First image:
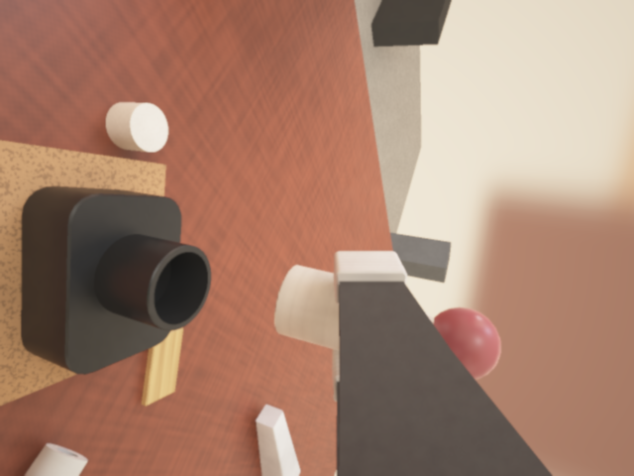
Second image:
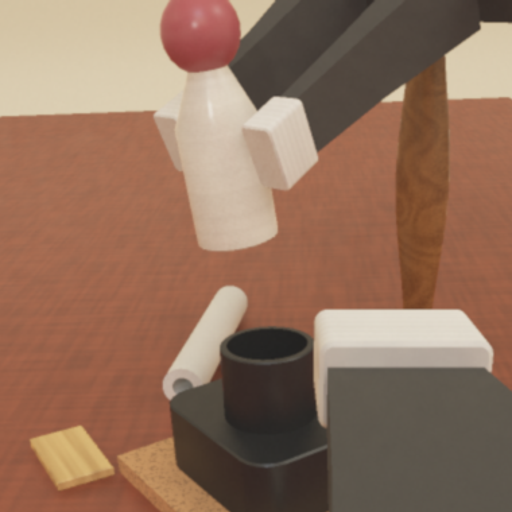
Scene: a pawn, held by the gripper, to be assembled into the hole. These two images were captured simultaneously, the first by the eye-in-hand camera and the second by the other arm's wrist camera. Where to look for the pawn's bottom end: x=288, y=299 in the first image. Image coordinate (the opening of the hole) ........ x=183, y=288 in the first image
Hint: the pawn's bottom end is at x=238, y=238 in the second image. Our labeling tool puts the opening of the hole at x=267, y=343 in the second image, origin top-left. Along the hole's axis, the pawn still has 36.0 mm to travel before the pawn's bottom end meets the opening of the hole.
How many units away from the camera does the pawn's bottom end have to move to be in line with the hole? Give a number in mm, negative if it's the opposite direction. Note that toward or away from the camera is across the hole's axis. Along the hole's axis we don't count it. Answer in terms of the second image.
6.8
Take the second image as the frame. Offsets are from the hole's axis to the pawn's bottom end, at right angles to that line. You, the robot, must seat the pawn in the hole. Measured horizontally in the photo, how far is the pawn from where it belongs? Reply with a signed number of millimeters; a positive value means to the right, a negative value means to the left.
-6.9 mm
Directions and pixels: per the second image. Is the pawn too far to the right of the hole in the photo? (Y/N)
N
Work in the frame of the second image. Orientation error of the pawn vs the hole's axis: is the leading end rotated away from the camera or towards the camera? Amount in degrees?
away, 1°
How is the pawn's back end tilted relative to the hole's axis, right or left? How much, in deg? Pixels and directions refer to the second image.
left, 7°
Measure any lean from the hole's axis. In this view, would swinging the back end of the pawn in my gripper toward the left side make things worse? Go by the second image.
Yes
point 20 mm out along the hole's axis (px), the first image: x=231, y=300
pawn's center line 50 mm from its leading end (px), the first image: x=443, y=338
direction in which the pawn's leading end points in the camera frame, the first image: [-0.95, -0.20, 0.26]
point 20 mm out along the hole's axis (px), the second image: x=264, y=282
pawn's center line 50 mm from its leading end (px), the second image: x=204, y=52
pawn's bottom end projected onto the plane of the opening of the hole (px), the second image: x=245, y=353
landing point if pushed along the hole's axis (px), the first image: x=202, y=277
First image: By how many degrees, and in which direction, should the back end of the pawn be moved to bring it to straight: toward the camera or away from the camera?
7°, toward the camera
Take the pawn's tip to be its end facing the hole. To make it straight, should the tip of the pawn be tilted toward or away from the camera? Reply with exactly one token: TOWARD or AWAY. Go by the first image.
AWAY
